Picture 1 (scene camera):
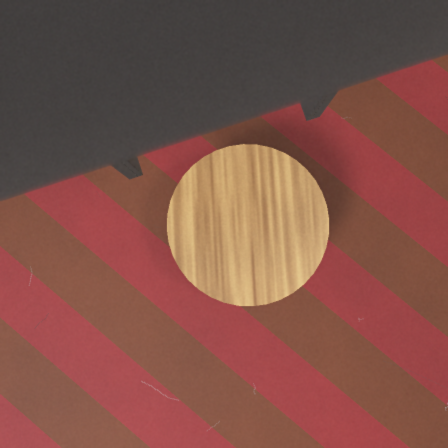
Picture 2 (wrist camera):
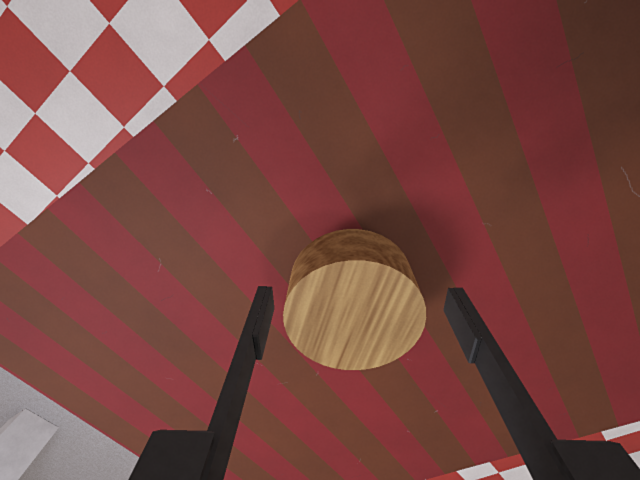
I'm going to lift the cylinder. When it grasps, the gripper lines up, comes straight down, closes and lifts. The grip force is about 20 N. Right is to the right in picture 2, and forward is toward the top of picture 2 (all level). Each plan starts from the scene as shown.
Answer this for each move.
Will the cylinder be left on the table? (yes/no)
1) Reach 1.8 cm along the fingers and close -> yes
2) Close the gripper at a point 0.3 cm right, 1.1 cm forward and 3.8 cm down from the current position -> yes
